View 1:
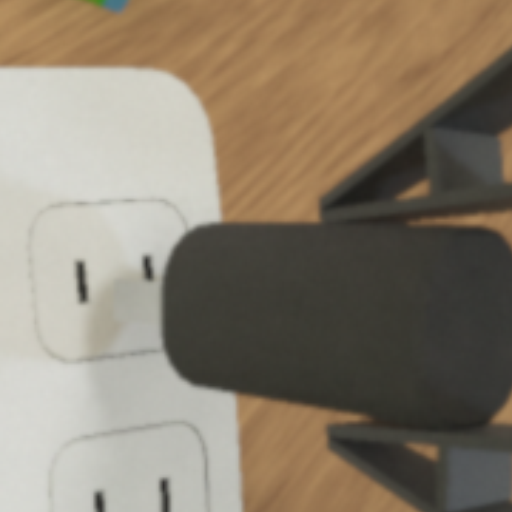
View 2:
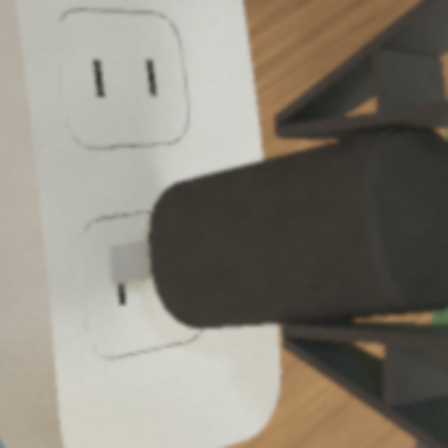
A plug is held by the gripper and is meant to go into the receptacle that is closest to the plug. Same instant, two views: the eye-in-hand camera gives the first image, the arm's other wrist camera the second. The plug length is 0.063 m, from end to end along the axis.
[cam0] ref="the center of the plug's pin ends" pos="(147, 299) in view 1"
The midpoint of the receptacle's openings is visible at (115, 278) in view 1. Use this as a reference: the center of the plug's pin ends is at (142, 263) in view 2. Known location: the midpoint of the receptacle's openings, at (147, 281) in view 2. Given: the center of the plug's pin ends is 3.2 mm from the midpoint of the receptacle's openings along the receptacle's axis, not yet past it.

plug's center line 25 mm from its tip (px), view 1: (258, 308)
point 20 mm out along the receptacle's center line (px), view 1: (190, 273)
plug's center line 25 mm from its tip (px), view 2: (239, 248)
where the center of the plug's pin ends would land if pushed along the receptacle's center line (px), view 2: (130, 263)
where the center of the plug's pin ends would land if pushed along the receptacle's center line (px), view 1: (136, 299)
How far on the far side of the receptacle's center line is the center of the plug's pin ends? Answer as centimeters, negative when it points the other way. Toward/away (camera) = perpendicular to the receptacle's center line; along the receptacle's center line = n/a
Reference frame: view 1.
+0.37
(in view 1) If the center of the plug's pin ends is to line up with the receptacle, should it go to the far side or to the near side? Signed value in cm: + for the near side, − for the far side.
+0.37
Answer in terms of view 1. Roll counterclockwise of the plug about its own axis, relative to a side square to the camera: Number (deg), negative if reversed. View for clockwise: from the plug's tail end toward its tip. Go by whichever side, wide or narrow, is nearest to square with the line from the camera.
+5
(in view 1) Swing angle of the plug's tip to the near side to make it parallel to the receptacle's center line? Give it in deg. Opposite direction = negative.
-5
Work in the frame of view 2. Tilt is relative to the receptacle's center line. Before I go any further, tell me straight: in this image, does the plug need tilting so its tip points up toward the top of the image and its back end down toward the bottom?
Yes
